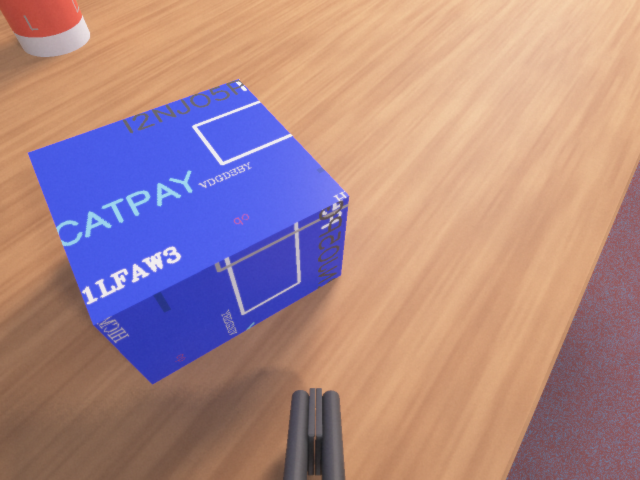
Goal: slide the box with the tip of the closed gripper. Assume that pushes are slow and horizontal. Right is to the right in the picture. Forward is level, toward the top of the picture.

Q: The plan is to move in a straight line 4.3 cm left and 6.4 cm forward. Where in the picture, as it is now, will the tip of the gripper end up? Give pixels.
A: [224, 263]

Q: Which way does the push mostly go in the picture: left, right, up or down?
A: up

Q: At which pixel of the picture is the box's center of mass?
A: [198, 219]

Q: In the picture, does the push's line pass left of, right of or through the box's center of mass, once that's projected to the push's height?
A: Through it

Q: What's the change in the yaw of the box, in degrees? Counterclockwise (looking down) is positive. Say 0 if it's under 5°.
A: 0

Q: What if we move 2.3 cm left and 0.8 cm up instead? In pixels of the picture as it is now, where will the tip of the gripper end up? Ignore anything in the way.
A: [252, 399]
